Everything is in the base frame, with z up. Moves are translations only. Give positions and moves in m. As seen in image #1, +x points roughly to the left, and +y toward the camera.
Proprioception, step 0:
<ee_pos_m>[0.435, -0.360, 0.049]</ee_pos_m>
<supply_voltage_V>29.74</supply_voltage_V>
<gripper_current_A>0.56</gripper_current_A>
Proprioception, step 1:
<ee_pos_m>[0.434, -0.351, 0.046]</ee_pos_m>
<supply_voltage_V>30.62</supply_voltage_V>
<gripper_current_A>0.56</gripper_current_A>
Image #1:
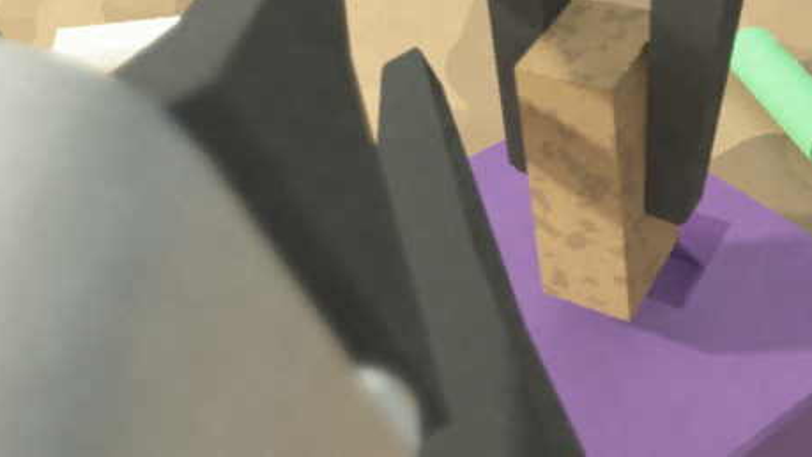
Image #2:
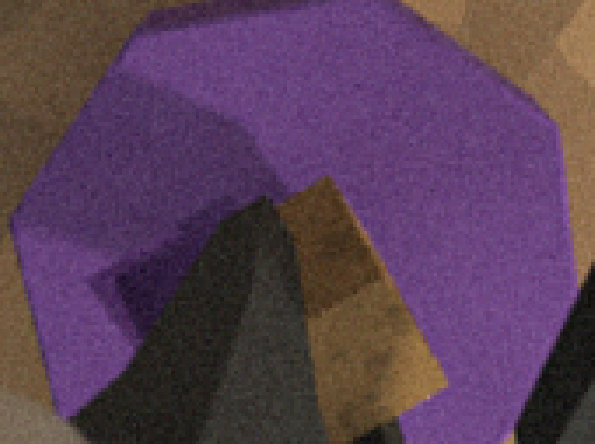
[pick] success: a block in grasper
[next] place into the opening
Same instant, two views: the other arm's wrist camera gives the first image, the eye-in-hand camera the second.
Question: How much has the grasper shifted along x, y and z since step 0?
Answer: [-0.001, 0.009, -0.003]
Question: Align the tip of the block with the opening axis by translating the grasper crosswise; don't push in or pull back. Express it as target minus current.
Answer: [-0.008, -0.014, 0.000]
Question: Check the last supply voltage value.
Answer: 30.62 V
